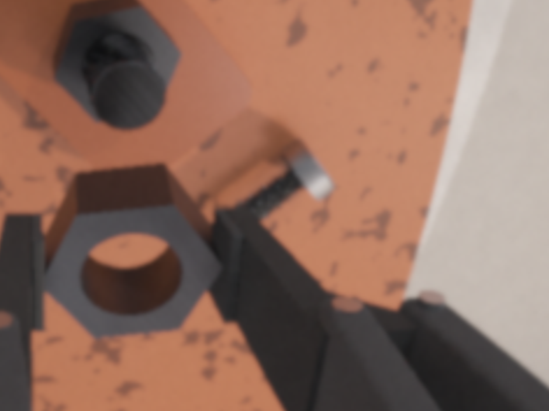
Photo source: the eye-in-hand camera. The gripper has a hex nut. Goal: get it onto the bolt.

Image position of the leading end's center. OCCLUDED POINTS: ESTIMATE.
(126, 229)
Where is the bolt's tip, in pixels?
(129, 98)
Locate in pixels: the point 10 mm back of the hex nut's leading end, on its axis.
(129, 256)
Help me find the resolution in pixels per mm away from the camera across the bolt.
3.6
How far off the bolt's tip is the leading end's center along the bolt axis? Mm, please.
34 mm
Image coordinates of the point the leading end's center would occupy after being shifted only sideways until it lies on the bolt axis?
(151, 164)
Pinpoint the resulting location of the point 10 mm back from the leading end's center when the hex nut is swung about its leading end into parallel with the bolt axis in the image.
(132, 256)
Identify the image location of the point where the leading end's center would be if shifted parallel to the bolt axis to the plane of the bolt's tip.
(109, 155)
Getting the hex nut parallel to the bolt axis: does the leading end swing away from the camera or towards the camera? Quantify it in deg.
1° towards
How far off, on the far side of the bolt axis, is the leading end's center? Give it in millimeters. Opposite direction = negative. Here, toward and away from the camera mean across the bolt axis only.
14
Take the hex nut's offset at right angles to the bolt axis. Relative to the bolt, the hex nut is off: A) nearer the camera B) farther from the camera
B
